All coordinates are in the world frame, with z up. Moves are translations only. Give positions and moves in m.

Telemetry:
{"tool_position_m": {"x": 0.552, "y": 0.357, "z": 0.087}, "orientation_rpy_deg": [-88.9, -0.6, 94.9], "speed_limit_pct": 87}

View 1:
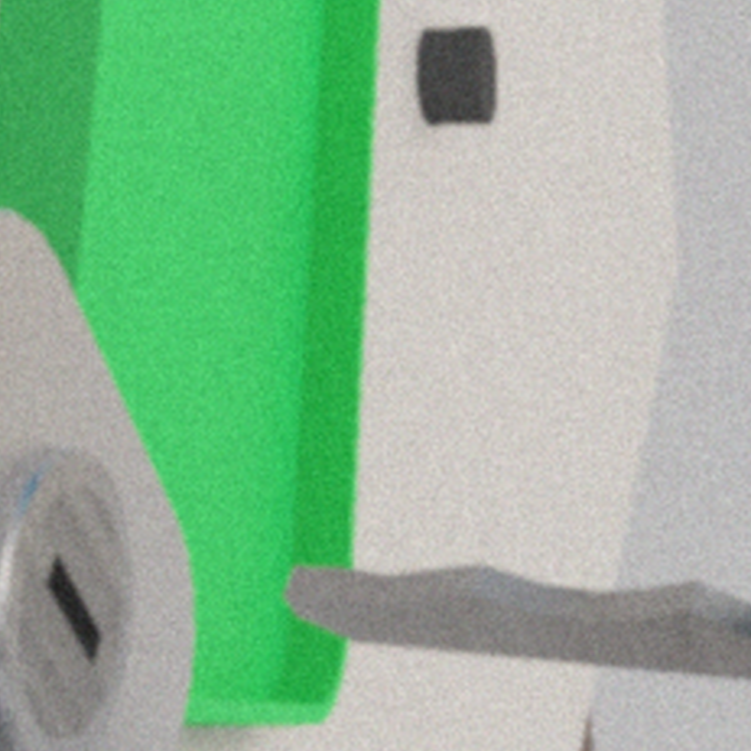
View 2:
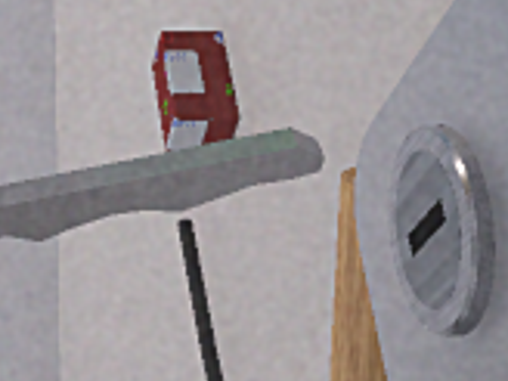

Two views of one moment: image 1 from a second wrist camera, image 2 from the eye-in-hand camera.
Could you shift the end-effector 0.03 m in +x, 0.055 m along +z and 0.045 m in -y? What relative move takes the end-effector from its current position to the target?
{"x": 0.030, "y": -0.045, "z": 0.055}
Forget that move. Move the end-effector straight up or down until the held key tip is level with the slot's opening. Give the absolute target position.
{"x": 0.552, "y": 0.357, "z": 0.076}
